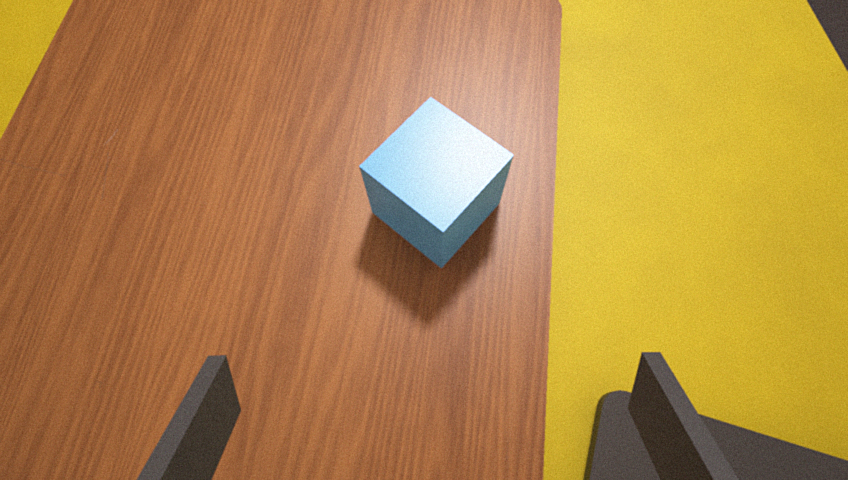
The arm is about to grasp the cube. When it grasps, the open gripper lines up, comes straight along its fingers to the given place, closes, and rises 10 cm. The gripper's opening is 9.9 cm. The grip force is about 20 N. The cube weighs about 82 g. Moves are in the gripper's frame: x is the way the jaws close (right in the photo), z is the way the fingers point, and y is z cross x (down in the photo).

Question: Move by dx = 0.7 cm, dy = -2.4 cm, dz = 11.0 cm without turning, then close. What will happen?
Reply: It's held firmly, and lifts cleanly.
